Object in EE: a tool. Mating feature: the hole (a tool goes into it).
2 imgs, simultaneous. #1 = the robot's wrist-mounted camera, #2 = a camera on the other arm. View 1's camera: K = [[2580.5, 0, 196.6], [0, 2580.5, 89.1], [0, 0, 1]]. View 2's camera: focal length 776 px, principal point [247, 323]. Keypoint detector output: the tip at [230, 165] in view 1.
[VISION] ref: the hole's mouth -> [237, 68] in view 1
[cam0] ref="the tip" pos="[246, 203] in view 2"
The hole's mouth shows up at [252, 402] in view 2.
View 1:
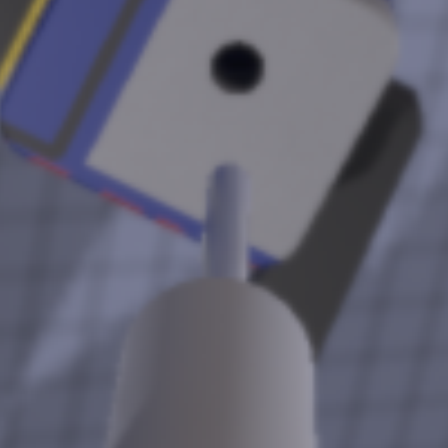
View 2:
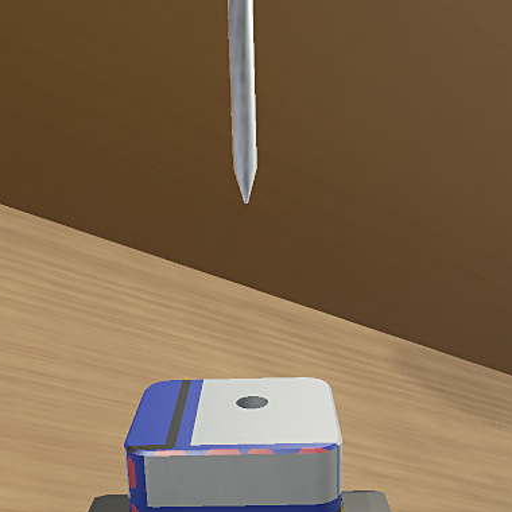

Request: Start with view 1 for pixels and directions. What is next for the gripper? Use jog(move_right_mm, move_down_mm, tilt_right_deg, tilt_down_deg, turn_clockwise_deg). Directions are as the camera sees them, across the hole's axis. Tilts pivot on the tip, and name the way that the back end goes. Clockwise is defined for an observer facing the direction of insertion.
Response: jog(0.0, 0.0, 0, 0, 0)
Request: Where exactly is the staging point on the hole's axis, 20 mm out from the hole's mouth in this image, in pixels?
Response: [232, 135]
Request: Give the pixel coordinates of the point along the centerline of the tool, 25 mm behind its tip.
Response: [222, 281]
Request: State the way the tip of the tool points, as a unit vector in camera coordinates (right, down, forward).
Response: [0.03, -0.26, 0.97]
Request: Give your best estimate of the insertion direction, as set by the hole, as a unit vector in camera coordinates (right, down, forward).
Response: [0.03, -0.26, 0.97]
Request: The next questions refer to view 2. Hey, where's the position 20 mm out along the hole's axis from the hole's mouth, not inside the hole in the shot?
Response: [247, 261]
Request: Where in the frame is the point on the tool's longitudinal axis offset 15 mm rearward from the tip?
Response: [242, 81]
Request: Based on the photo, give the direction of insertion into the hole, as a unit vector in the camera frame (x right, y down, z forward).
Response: [0.03, 0.95, 0.30]
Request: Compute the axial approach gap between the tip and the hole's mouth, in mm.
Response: 27.6
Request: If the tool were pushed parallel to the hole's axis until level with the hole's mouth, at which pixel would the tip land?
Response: [252, 402]
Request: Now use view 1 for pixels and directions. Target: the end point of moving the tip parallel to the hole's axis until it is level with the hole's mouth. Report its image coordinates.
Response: [237, 68]
